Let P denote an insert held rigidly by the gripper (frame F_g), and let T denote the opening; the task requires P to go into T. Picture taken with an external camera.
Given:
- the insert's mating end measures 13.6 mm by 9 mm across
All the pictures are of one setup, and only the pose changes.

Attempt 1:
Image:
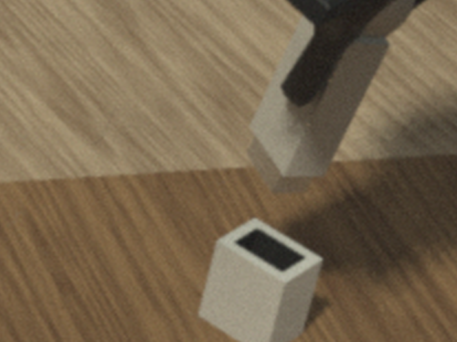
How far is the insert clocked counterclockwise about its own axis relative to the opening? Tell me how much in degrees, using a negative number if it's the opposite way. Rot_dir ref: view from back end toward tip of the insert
-26
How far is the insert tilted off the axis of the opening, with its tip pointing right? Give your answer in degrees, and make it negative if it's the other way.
-10
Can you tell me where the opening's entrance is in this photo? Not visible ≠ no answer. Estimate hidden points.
x=269, y=249
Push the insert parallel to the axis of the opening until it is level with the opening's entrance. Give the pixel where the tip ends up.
x=258, y=237

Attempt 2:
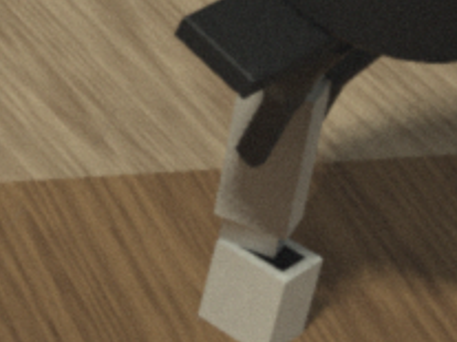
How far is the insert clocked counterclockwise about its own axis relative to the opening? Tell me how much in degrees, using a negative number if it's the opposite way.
15
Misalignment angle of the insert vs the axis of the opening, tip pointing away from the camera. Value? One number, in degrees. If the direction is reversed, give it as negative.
1
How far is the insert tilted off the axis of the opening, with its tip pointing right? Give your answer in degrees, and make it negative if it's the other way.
2
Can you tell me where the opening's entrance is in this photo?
x=269, y=249
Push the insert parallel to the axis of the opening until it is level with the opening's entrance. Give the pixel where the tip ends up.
x=252, y=240

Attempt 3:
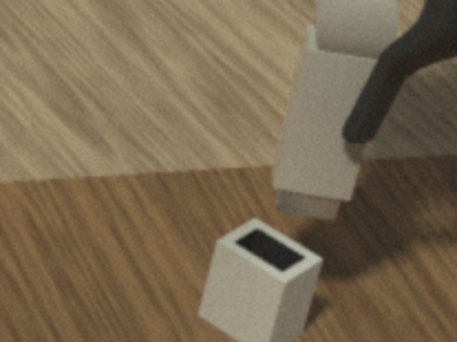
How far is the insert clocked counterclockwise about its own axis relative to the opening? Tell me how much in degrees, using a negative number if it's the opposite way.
37
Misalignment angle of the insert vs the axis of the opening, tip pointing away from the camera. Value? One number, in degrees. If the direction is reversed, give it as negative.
1
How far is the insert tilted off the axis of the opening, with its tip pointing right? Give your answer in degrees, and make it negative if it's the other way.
0
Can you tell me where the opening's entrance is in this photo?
x=269, y=249
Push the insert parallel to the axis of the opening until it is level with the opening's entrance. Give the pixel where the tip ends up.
x=296, y=235

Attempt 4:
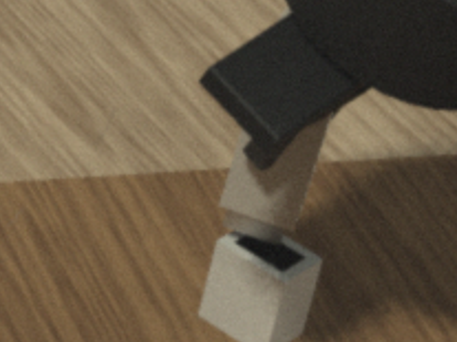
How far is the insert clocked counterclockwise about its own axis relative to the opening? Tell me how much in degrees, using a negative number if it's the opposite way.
24
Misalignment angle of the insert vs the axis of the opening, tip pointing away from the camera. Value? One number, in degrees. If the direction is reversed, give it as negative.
9
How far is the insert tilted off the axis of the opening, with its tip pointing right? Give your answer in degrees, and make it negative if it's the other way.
-2
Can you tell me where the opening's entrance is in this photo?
x=269, y=249
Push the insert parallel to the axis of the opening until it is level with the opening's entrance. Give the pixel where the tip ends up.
x=251, y=238

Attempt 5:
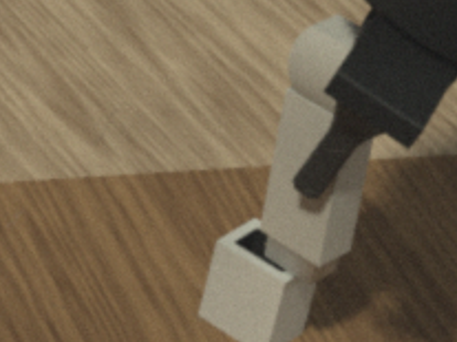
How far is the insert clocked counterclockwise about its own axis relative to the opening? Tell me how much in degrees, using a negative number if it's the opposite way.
-6
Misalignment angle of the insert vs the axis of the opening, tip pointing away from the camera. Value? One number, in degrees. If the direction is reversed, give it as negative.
-1
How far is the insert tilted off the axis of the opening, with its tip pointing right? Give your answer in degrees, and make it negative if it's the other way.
3
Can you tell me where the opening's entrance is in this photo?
x=269, y=249
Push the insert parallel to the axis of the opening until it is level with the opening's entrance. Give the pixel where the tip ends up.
x=298, y=268

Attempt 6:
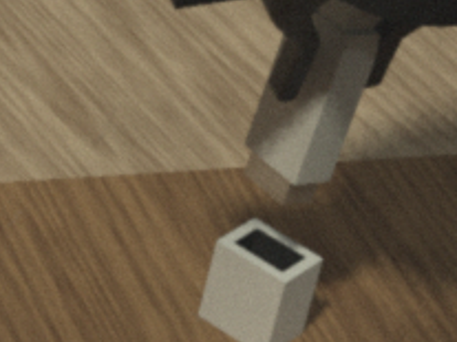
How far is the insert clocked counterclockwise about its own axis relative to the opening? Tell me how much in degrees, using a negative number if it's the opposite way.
-14
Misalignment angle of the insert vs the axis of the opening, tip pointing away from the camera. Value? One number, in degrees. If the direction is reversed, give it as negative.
-8
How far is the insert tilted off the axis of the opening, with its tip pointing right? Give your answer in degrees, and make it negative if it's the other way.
-5
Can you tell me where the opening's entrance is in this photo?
x=269, y=249
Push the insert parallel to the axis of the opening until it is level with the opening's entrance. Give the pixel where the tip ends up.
x=259, y=255

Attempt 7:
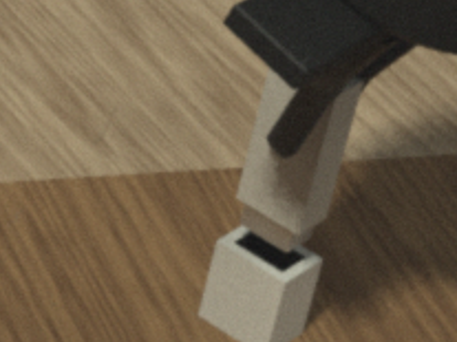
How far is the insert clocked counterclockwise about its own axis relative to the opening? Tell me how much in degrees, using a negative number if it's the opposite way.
0
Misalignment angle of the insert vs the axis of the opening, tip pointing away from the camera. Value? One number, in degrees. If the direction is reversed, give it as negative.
0
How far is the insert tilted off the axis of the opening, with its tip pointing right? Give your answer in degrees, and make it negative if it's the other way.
0
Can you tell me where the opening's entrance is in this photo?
x=269, y=249
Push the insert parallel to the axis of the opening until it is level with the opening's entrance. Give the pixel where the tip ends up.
x=269, y=249

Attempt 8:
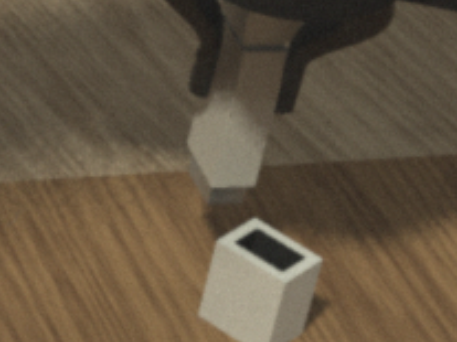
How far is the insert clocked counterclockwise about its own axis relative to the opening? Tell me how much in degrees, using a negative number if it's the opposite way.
-33
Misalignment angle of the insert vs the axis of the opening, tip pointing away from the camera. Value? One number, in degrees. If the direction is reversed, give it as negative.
0
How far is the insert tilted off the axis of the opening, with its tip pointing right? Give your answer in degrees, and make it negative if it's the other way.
0
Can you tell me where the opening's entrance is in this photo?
x=269, y=249
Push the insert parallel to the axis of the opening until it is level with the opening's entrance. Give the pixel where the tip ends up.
x=214, y=188
